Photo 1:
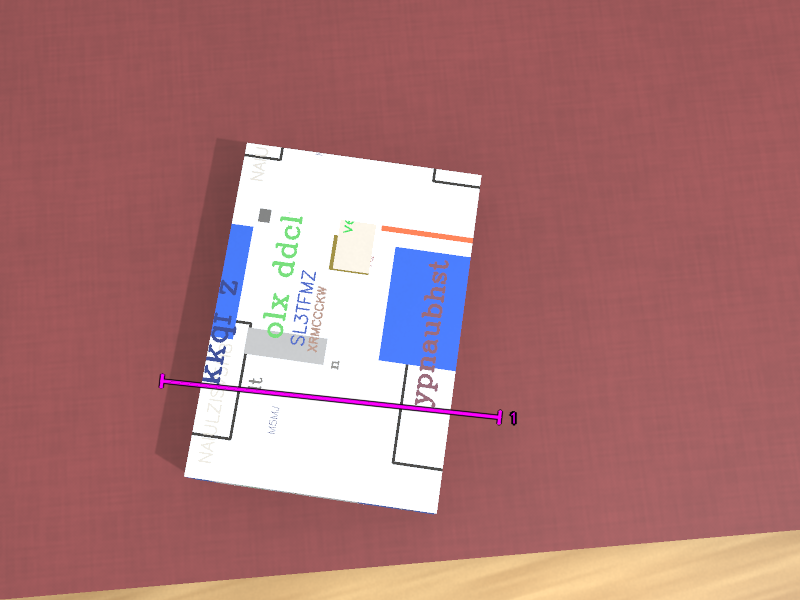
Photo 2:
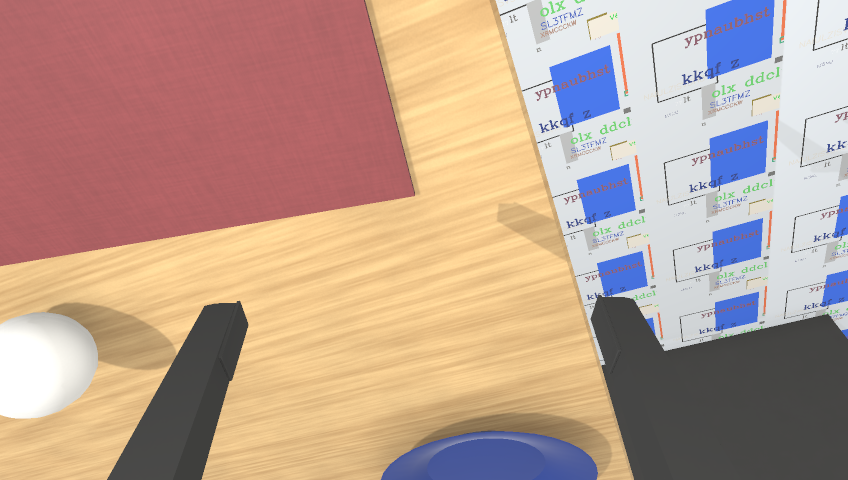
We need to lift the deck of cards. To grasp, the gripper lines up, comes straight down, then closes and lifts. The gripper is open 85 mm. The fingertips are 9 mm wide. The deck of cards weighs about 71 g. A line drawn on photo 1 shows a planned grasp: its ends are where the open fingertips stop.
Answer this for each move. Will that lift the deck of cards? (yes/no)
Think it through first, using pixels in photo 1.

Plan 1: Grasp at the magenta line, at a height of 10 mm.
Open fingertips: [161, 381] and [499, 417]
Way in: clear.
The fingers overlap it by 7 mm from their tips.
Width at the pads: 60 mm
Once gripped, the pads press on it head-on.
Weight: about 71 g
Center of mass: [339, 327], 19 mm horizontally from the middle of where it's gripped
The pads can hold that.
Answer: yes
